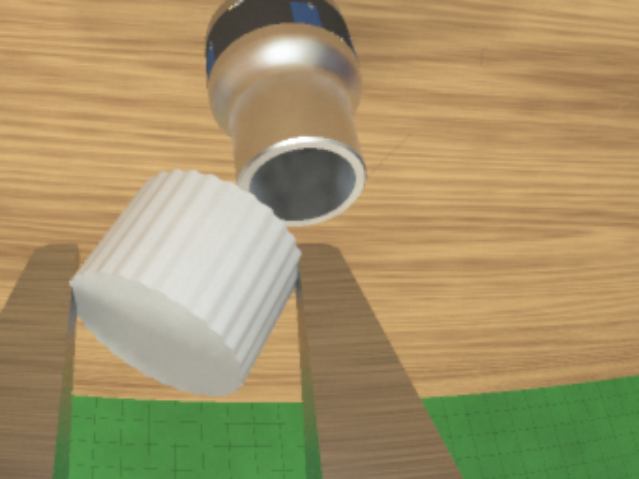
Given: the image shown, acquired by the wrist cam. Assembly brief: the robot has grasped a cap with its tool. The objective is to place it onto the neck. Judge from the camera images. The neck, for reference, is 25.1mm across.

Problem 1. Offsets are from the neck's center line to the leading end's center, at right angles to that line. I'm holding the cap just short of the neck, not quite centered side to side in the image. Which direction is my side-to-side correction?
Rightward.
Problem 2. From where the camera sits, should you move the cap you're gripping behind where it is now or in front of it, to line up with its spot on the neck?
Behind
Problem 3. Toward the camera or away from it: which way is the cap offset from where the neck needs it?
Toward
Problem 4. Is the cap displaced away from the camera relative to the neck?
No
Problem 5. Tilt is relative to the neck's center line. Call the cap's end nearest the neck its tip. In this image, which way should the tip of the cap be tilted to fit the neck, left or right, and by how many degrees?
Left, 29 degrees
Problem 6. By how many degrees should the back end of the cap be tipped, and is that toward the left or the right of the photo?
29°, toward the right.
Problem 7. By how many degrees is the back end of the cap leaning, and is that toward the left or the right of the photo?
29°, toward the left.
